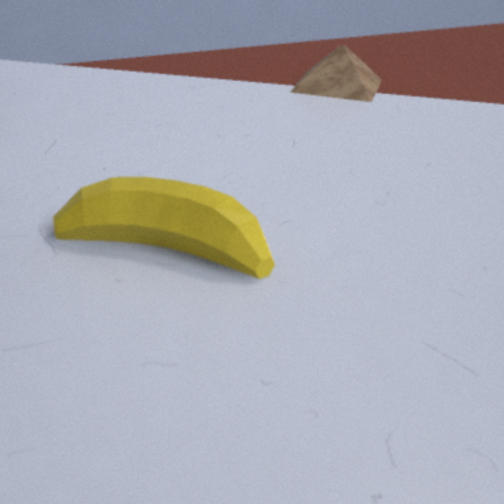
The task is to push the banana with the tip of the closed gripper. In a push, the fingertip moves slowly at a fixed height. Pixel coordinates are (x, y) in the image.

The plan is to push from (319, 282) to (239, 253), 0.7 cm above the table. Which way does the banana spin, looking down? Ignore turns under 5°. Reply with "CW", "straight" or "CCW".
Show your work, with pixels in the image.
In the image, it goes mostly left.
The center of mass is at (165, 219). Projected to the push's height, it's at (165, 227).
The push's line passes through the center of mass.
Pushing left, through the center of mass, slides it with almost no turn.
Answer: straight
